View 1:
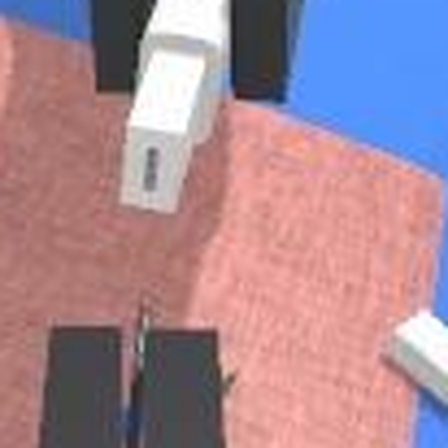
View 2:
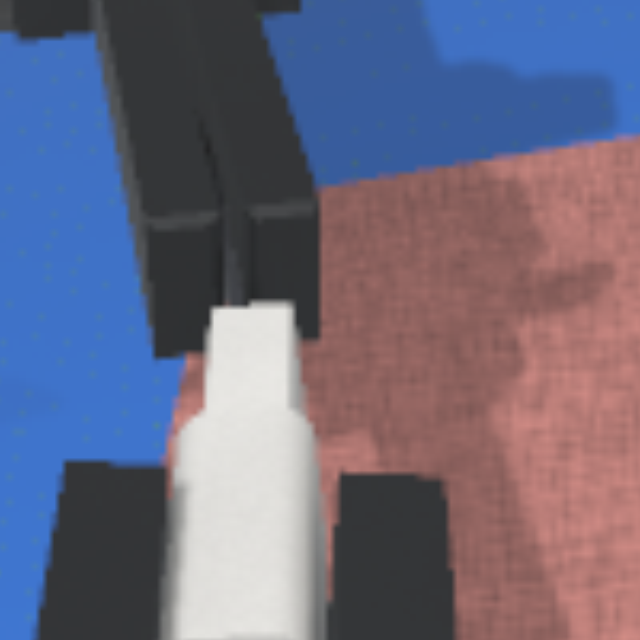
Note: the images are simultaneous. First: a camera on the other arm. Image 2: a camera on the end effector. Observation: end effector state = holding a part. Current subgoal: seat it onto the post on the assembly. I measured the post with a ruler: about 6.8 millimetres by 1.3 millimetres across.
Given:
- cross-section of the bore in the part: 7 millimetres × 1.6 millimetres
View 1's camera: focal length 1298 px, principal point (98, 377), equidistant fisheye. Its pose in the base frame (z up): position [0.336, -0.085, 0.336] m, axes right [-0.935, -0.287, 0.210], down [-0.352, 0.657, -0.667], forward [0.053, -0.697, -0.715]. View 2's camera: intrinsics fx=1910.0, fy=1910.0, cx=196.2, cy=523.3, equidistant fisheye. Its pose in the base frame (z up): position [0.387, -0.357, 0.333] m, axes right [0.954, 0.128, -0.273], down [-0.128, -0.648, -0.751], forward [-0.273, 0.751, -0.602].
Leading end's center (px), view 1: (151, 170)
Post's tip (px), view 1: (144, 319)
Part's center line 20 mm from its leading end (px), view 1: (176, 88)
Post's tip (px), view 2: (236, 313)
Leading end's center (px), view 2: (259, 363)
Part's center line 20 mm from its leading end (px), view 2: (253, 499)
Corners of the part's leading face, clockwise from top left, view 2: (210, 306), (292, 300), (306, 417), (227, 423)
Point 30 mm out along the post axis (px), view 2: (262, 459)
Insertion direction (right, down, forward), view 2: [-0.06, -0.52, 0.85]
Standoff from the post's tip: 20.8 mm
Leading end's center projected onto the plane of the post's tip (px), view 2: (241, 270)
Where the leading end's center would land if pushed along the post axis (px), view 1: (138, 291)
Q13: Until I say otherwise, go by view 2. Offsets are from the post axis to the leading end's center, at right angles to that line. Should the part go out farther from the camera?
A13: Yes
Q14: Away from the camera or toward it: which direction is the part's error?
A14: Toward the camera.
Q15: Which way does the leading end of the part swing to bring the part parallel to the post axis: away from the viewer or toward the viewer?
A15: Away
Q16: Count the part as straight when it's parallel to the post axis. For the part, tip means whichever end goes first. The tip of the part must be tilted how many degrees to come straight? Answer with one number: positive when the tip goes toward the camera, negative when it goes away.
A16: -6°
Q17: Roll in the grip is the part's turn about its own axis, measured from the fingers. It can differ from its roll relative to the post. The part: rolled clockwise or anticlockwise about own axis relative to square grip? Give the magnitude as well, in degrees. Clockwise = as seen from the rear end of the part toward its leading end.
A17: 8 degrees anticlockwise
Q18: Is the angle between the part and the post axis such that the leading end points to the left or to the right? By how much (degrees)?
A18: 7 degrees right
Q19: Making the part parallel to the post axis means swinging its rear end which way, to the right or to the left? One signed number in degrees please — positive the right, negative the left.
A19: 7
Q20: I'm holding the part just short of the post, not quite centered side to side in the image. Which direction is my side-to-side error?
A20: Rightward.
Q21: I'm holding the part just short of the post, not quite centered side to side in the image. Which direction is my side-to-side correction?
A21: Leftward.
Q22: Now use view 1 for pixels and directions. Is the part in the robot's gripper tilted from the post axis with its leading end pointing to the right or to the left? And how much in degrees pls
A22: 7 degrees left
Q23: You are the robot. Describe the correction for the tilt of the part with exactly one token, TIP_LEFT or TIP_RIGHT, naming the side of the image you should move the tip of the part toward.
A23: TIP_RIGHT
